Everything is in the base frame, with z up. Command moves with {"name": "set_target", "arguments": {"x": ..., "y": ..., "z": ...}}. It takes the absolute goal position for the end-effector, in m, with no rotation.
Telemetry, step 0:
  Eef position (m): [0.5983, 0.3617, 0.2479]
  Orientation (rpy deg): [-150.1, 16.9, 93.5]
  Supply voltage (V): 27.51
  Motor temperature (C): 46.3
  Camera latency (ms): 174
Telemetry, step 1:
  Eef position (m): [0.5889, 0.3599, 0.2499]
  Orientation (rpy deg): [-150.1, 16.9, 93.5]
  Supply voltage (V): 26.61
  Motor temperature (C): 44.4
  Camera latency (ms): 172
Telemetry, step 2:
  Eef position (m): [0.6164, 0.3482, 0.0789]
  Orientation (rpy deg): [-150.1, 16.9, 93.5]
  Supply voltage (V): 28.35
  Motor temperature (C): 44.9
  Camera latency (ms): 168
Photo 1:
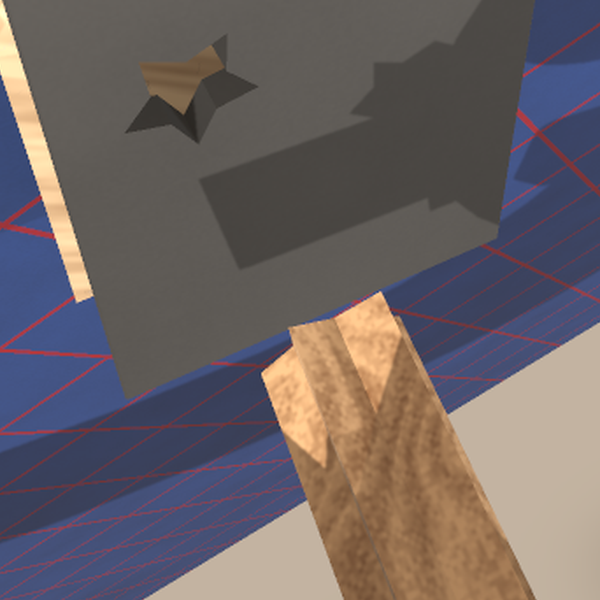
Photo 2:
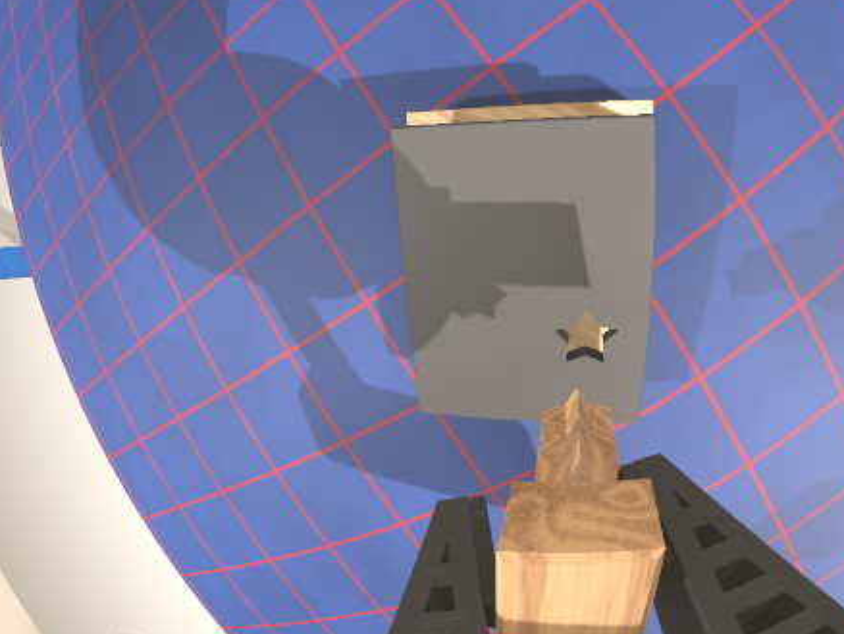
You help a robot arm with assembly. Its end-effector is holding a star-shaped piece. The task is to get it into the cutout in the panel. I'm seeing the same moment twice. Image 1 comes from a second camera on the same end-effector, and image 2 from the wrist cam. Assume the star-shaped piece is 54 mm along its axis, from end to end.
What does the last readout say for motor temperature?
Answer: 44.9 C
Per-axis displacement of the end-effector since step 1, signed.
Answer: [0.0275, -0.0117, -0.1710]
